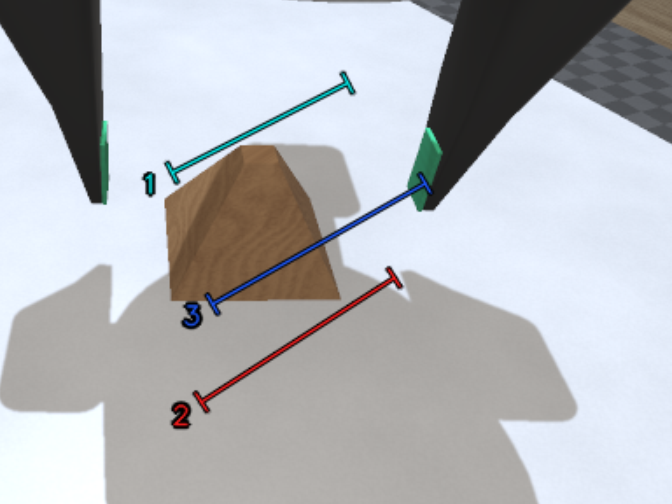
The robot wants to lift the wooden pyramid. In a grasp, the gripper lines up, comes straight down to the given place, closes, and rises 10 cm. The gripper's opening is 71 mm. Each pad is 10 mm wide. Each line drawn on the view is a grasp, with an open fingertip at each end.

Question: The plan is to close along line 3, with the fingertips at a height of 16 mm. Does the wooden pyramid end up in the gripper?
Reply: No.
